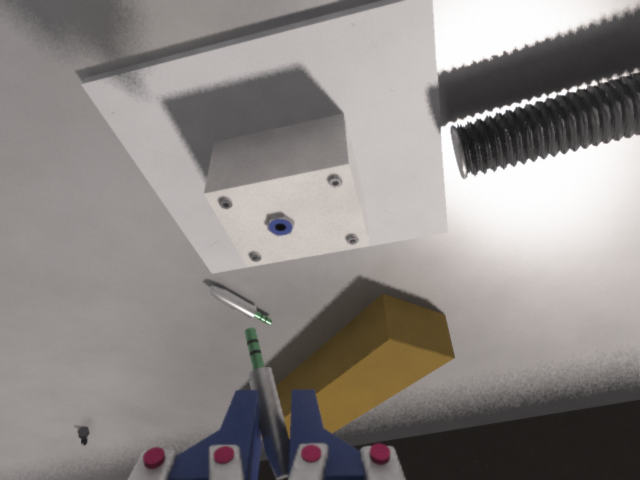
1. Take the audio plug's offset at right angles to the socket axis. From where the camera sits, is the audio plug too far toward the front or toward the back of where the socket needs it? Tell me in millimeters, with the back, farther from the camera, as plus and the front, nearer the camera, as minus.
+8.2 mm

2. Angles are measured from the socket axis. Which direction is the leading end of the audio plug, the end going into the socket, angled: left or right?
left

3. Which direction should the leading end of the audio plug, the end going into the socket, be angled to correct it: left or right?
right

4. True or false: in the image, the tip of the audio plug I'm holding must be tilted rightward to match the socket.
True

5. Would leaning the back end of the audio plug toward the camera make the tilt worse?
No

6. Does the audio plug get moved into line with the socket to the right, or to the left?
right

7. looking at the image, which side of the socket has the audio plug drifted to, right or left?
left
